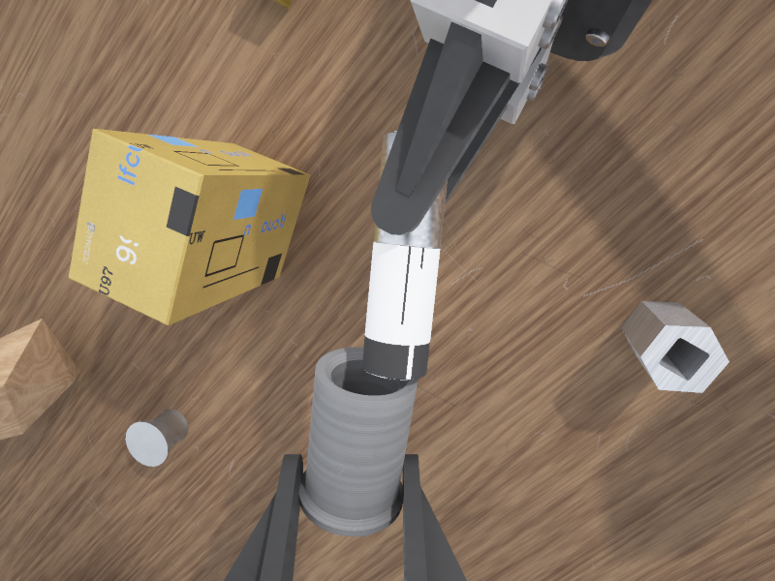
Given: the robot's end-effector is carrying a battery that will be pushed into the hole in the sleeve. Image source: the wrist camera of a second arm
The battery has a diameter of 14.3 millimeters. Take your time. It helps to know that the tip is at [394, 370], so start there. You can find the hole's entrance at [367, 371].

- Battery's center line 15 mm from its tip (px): [400, 303]
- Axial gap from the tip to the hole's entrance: 1.7 mm
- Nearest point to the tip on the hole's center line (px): [368, 364]
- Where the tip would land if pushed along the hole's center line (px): [393, 377]
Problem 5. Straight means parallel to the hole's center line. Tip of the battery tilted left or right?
Right
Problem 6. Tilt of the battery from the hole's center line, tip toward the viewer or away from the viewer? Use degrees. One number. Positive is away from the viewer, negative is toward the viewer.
-14
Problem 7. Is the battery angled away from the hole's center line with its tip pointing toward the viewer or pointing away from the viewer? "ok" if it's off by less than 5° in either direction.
Toward
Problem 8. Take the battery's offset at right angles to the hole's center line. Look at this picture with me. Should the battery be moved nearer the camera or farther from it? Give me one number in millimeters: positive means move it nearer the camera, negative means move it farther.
-1.0 mm
